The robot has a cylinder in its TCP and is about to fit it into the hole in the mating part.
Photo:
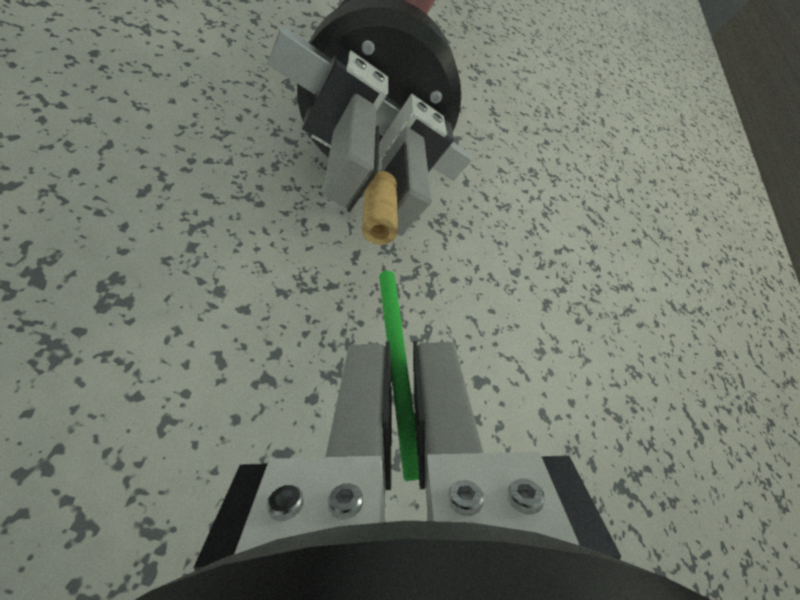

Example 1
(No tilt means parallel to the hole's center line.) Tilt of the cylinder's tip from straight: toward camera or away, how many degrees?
Toward, 14°
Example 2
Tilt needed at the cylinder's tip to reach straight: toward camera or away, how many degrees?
Away, 14°
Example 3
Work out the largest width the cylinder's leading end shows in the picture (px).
12 px
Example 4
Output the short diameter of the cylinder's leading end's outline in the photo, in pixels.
6 px
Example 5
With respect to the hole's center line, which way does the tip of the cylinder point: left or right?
left
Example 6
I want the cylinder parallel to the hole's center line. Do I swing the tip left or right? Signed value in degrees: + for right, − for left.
7
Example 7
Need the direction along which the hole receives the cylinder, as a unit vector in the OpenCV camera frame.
[-0.02, -0.76, 0.65]
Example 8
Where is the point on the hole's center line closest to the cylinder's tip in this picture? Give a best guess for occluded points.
(379, 253)
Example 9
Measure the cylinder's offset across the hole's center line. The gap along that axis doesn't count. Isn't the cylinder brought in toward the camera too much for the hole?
No
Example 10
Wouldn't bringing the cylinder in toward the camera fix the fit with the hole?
Yes
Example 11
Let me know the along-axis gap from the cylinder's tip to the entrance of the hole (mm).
10 mm
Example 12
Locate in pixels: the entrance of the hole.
(379, 232)
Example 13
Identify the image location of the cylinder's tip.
(386, 273)
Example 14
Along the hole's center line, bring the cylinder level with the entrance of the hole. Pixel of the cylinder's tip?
(386, 251)
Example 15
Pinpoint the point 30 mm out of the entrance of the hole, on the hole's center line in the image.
(378, 309)
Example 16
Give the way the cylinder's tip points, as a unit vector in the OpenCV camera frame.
[-0.13, -0.89, 0.43]
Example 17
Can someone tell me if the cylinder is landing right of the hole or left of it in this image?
It's landing right of it.
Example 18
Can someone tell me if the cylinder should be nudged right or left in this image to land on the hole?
It should be nudged left.
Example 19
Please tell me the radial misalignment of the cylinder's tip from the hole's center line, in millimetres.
8 mm
